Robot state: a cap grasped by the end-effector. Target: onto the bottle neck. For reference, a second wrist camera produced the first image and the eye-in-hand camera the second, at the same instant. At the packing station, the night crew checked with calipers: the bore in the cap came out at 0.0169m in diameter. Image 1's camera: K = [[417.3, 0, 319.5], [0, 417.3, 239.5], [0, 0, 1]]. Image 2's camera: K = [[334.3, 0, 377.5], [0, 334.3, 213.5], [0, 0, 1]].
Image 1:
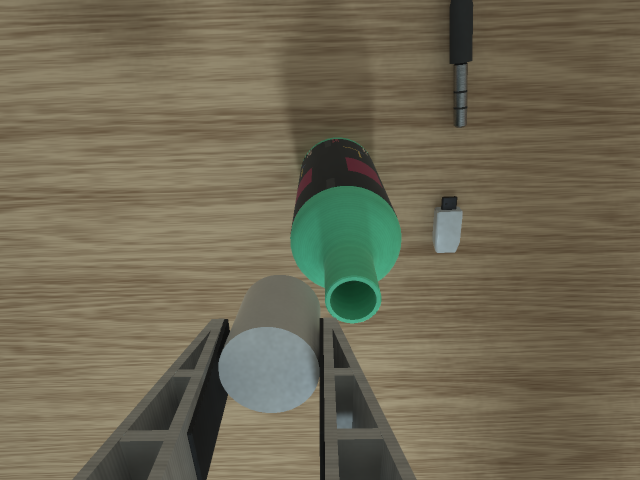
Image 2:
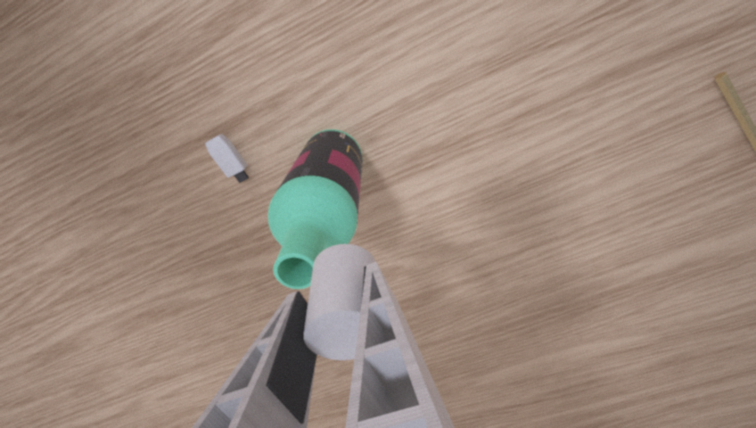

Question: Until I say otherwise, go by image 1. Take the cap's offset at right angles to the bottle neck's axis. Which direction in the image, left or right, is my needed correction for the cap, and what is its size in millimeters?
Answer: Right, 19 mm

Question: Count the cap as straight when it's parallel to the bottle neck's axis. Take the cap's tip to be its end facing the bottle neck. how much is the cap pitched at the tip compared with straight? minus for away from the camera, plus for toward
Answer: -7°

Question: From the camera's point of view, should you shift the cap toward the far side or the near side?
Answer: The far side

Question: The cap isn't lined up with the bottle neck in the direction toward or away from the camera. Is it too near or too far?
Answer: Too near
